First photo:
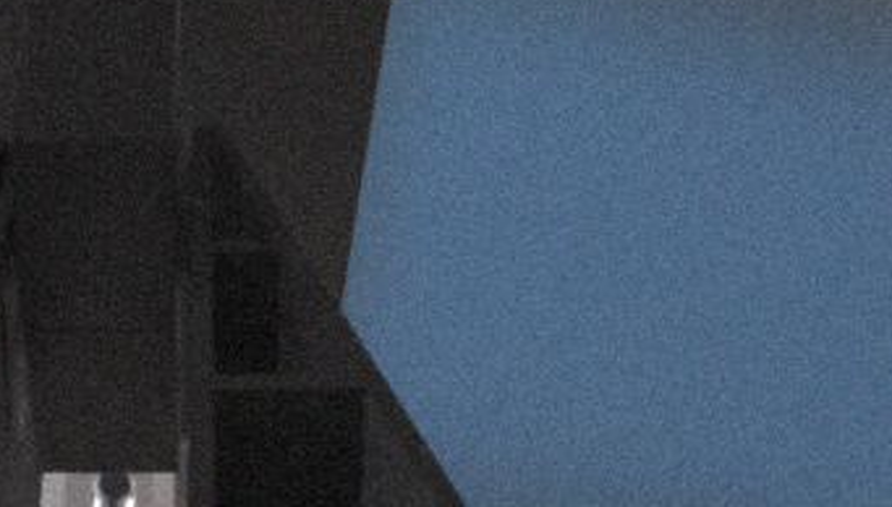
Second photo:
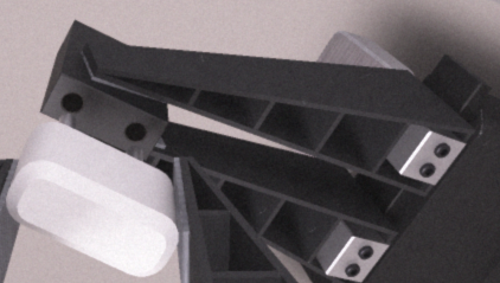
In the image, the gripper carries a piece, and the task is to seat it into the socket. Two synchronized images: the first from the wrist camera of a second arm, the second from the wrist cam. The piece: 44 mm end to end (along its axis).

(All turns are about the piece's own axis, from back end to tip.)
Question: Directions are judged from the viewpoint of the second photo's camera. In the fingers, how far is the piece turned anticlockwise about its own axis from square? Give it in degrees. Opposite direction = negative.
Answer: -28
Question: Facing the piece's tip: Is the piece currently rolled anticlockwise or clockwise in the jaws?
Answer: Anticlockwise
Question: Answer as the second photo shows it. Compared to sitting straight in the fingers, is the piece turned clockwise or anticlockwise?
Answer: Clockwise
